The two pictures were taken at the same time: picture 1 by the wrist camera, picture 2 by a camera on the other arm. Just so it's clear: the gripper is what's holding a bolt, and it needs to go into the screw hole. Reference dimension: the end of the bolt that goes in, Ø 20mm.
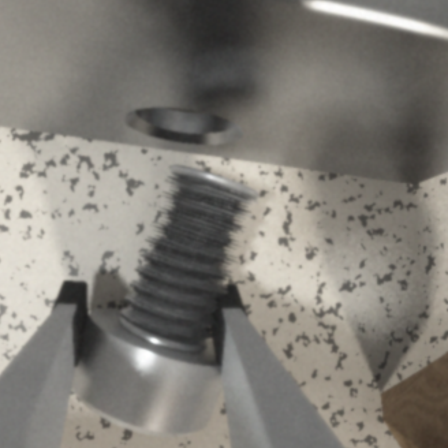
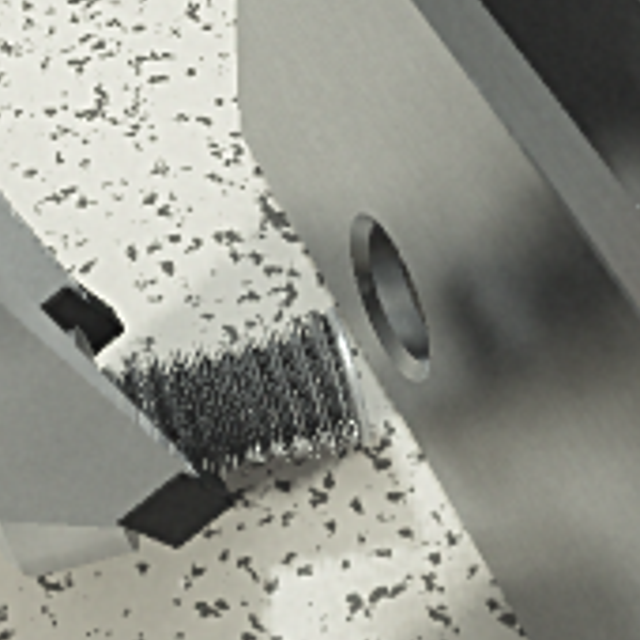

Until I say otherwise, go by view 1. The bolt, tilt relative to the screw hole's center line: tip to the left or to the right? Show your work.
Tip at [215, 179]
50 mm back along its center line: [137, 402]
If it were straight, that would be at [181, 420]
The difference has a component of 46.5 px to the left
At about 4.89 px/mm, that's 46.5 / 4.89 = 9.5 mm
Its back end leans asin(9.5 / 50) = 11° that way, so its tip points to the right
=> Right
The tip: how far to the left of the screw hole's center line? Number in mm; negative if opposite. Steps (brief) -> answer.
Tip at [215, 179], screw hole at [183, 127]
Gap along the axis ≈ 9.3 mm
Pushed straight in, it lands at [220, 135]
Its miss has a component of 37.7 px to the right
Scale that way ≈ 4.84 px/mm
Offset = 37.7 / 4.84 = 7.8 mm
=> -7.8
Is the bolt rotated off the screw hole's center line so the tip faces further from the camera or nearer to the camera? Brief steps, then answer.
If it were straight, the bolt would be seen about 79° from end-on
It's seen about 85° from end-on
Its back end leans 85 - 79 = 6° further from the camera, so its tip points nearer to the camera
=> Nearer
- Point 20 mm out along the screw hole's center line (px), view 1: [170, 224]
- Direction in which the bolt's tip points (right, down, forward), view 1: [0.32, -0.94, 0.11]
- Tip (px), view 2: [352, 373]
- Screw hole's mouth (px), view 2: [388, 298]
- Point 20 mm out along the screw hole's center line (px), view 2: [255, 348]
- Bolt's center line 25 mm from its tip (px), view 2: [172, 422]
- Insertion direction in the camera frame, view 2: [0.90, -0.35, 0.26]
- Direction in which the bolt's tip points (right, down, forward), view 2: [0.96, -0.26, 0.07]
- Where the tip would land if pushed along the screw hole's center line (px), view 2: [413, 349]
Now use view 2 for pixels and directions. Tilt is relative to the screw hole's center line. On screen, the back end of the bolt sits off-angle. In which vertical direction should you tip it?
Down
